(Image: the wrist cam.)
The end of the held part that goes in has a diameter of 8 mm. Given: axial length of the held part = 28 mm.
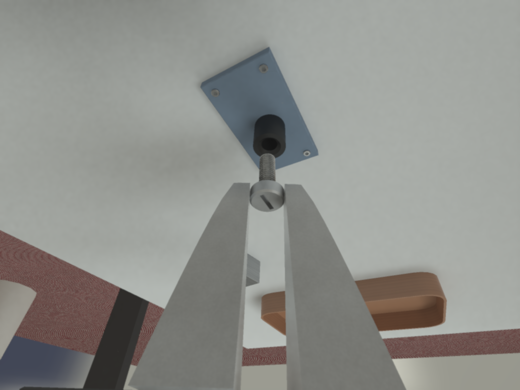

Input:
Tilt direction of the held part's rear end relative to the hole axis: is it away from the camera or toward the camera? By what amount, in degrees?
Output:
toward, 1°

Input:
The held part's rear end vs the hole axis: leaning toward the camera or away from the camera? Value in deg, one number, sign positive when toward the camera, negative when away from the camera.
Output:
1

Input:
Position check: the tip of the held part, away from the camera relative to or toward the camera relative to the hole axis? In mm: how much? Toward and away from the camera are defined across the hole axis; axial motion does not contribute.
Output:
away, 2 mm

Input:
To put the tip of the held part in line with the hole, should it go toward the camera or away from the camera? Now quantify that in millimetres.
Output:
toward, 2 mm

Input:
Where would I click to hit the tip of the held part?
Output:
[267, 159]

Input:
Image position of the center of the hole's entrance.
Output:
[269, 146]

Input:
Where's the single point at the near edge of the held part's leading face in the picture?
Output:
[267, 153]

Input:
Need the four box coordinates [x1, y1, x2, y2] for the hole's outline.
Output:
[261, 140, 277, 152]

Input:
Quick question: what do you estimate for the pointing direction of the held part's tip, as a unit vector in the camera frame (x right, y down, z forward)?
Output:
[0.02, -0.75, 0.66]

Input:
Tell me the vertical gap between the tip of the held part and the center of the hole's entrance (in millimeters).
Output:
8 mm

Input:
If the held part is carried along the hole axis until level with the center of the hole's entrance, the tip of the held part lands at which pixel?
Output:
[267, 149]
